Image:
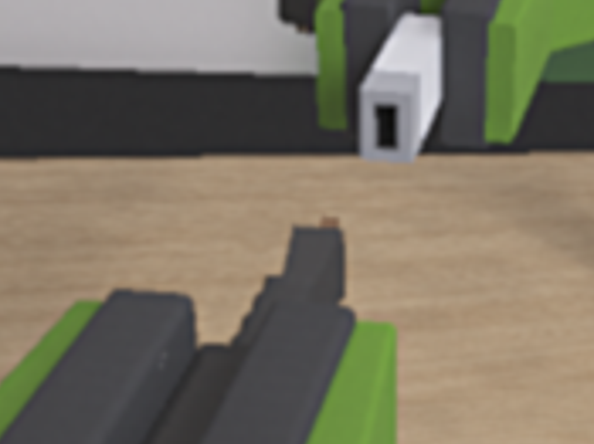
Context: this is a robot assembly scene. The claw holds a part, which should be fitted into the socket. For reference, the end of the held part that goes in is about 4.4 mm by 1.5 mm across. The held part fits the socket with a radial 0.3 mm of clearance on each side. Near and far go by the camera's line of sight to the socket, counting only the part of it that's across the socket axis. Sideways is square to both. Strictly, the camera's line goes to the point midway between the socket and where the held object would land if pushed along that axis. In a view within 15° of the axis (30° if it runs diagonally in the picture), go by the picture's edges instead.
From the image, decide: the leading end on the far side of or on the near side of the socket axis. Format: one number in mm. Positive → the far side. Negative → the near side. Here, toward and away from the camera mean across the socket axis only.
4.3
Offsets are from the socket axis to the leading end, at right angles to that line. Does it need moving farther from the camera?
No.
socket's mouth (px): [386, 127]
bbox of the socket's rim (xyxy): [376, 104, 396, 149]
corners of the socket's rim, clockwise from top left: [376, 104], [396, 106], [396, 149], [376, 147]
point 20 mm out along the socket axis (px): [341, 217]
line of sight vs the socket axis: 27°
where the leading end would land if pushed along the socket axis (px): [370, 159]
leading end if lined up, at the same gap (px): [350, 200]
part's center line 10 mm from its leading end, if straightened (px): [304, 291]
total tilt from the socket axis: 0°
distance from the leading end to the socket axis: 4.3 mm
